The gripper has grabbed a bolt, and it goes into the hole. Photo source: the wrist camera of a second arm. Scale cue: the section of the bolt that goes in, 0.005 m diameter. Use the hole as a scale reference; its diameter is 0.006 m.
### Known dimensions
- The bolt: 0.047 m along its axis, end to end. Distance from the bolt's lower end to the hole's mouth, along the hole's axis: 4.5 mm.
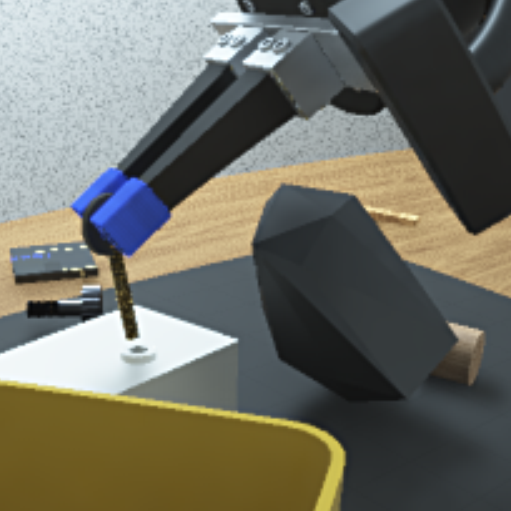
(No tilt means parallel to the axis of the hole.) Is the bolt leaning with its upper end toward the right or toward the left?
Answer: Its upper end is leaning toward the left.
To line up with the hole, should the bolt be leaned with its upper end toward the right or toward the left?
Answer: Its upper end should be leaned toward the right.
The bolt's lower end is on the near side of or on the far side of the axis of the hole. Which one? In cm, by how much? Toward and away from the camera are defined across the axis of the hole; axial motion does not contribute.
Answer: 0.1 cm to the near side
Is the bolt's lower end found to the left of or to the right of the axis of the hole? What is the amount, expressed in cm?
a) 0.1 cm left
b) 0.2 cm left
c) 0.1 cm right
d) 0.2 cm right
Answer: b
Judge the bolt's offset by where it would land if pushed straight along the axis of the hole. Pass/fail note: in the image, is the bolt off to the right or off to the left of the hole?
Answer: Off to the left
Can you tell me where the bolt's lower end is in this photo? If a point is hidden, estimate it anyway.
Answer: [132, 337]
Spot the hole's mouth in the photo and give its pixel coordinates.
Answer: [138, 349]
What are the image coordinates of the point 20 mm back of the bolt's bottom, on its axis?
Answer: [120, 277]
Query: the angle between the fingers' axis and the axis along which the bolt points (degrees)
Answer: 60
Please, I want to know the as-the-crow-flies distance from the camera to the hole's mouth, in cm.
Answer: 27.0 cm
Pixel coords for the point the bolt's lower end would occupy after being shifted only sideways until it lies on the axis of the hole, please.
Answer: [137, 336]
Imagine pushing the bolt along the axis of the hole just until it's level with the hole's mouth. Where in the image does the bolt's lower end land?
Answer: [133, 350]
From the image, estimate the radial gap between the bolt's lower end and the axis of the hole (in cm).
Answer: 0.2
